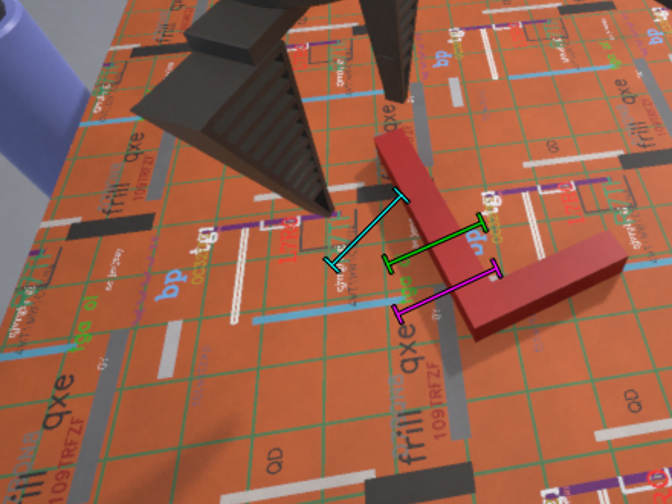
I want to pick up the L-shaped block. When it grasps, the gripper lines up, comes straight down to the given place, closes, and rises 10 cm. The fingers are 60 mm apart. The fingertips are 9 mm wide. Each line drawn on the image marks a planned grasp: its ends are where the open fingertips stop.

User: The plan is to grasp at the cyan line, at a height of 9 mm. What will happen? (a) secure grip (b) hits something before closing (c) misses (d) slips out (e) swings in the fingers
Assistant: b
